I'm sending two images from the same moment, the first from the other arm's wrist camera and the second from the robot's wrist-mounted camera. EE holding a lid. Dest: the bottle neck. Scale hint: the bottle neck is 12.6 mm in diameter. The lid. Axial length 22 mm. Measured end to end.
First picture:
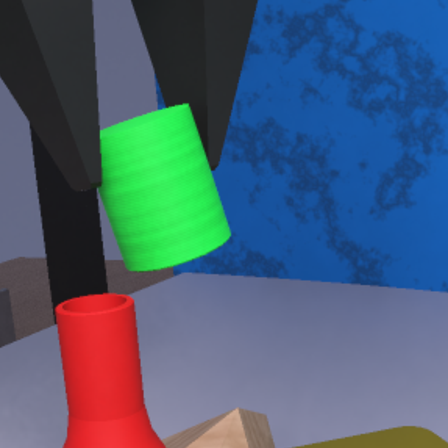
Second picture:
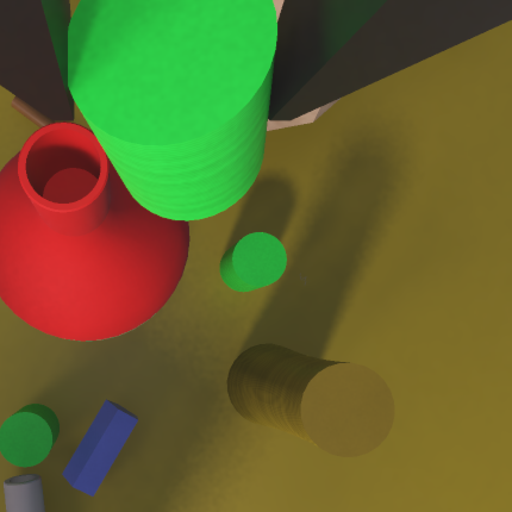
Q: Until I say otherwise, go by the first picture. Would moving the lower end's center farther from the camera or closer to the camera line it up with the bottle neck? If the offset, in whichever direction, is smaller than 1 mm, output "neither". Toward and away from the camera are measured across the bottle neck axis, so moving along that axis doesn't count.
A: closer
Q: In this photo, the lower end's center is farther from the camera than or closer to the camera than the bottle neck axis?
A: farther
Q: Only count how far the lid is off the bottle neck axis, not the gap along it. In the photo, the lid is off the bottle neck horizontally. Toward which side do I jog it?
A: The left side
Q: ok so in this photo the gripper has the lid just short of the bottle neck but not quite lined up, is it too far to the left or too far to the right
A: too far to the right
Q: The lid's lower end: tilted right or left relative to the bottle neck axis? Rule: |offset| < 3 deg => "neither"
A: right
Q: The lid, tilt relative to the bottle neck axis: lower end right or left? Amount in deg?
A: right, 13 deg
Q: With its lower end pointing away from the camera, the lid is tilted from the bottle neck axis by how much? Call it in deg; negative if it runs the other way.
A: 3
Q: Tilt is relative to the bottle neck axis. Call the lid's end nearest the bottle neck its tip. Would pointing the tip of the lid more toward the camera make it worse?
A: No
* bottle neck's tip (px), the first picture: [94, 303]
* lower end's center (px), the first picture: [178, 250]
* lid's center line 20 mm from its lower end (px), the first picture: [139, 136]
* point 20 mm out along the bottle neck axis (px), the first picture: [79, 176]
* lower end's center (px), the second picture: [189, 150]
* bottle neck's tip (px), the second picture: [63, 166]
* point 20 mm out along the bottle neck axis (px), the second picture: [42, 100]
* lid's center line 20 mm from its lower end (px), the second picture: [169, 58]
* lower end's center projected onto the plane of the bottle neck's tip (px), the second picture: [184, 164]
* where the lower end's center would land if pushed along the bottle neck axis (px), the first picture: [181, 283]
